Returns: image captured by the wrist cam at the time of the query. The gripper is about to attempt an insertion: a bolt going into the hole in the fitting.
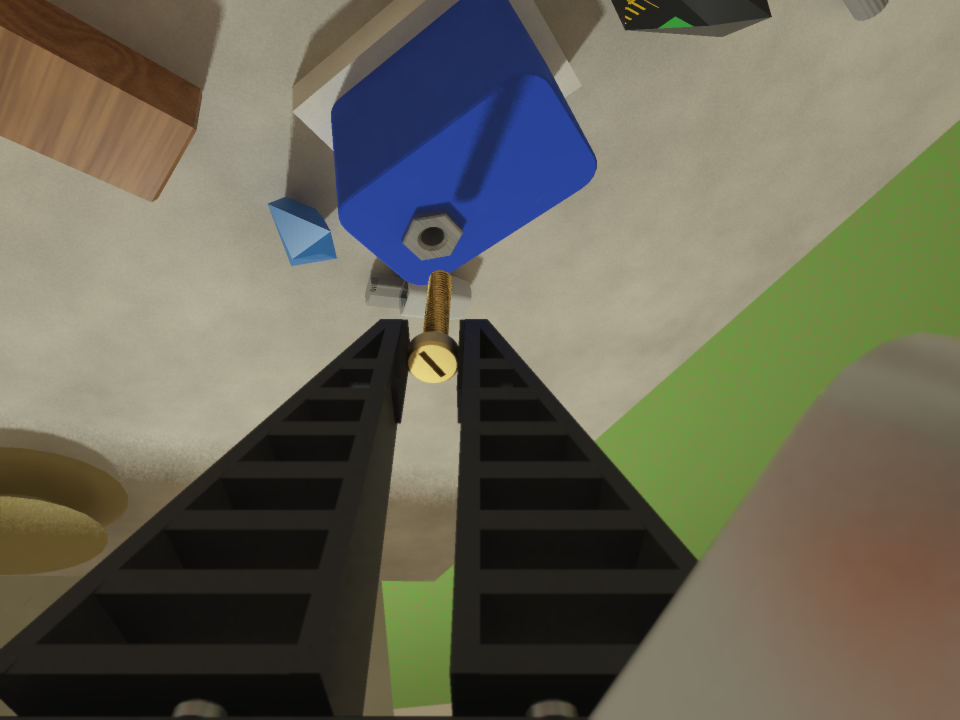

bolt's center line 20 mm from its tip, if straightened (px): (453, 337)
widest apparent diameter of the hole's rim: 24 px
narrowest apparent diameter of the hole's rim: 19 px
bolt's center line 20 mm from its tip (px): (436, 324)
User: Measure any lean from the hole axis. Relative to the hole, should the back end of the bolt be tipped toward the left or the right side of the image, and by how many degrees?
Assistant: Toward the right side, 9 degrees
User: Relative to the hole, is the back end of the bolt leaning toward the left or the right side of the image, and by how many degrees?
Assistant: Toward the left side, 9 degrees
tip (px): (440, 279)
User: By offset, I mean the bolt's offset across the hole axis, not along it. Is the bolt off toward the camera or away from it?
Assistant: away
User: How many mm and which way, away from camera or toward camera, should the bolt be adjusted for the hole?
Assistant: 4 mm toward the camera.
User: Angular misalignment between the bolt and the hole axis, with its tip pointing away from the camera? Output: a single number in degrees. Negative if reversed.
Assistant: 14
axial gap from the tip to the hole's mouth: 11 mm
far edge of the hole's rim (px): (435, 247)
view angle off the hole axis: 40°
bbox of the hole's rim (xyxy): [421, 229, 445, 248]
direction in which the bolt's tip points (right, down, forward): [0.00, -0.62, 0.79]
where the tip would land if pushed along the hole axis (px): (434, 250)
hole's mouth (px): (433, 238)
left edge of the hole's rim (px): (421, 241)
